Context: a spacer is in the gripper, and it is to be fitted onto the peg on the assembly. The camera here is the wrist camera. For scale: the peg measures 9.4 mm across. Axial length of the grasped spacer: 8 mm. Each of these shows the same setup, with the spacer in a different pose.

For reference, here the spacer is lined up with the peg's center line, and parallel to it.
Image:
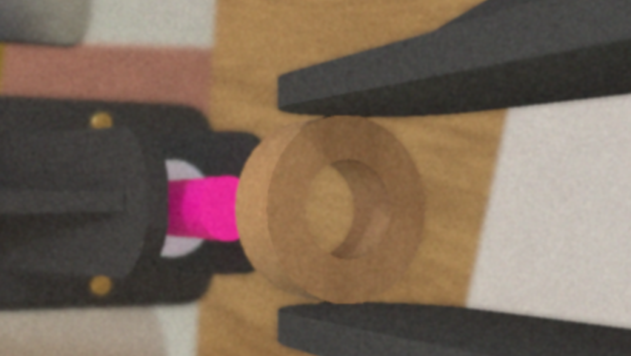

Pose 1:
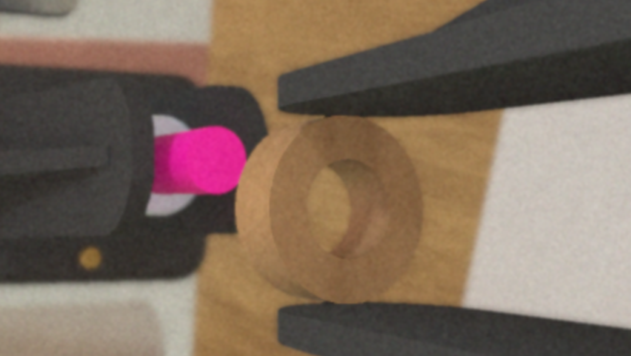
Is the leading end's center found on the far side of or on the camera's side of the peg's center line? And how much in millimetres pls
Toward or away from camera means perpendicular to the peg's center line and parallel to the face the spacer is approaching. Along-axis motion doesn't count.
Far side, 3.9 mm

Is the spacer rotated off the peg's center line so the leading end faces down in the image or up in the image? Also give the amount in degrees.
Down, 1 degree

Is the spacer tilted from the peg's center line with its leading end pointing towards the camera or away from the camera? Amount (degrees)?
Towards, 2 degrees
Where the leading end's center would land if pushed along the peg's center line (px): (243, 209)

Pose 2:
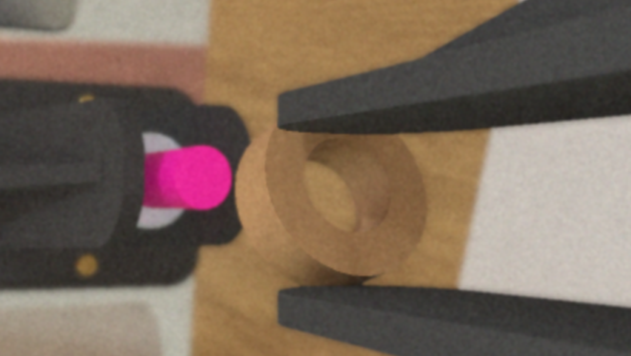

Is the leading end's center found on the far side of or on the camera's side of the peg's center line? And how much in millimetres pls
Far side, 2.2 mm

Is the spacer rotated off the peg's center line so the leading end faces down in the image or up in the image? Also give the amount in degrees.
Down, 19 degrees

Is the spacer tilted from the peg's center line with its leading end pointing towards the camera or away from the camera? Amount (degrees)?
Towards, 1 degree
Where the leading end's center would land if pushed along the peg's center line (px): (217, 205)
